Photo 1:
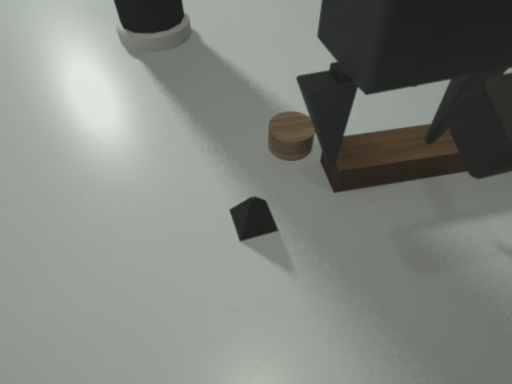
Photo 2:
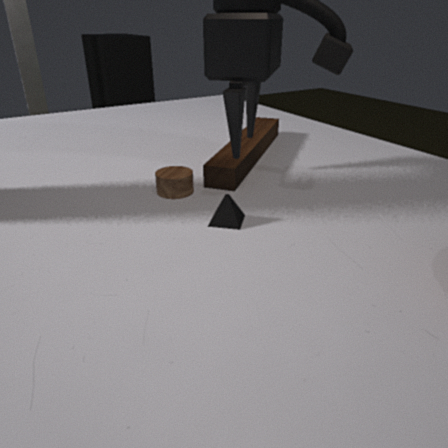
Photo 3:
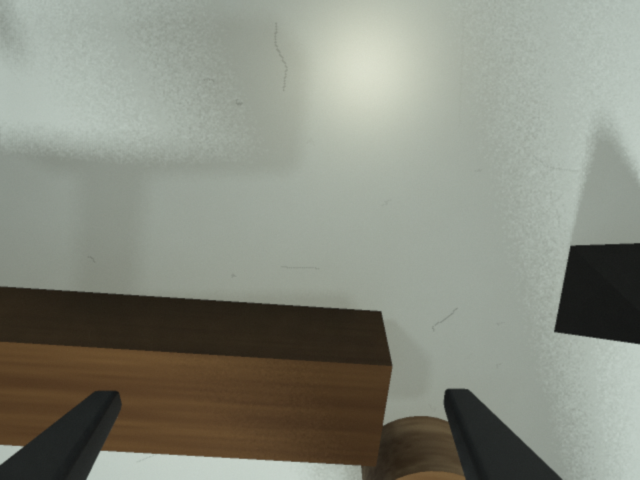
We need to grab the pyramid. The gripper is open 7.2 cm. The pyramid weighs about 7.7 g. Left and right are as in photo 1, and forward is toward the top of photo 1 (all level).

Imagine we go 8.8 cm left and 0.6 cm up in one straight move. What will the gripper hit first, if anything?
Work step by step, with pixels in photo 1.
Path of the gripper's tip: (380, 152) to (256, 146)
Height above the table: 4.1 cm to 4.7 cm
Nothing is in the way.
Answer: Nothing
